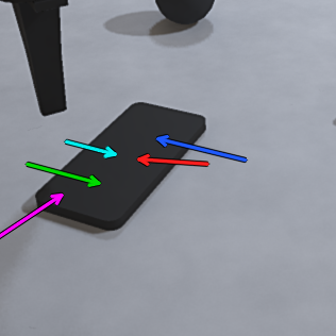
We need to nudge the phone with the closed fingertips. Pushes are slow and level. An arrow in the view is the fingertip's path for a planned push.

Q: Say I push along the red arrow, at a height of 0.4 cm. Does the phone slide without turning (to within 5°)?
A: Yes.
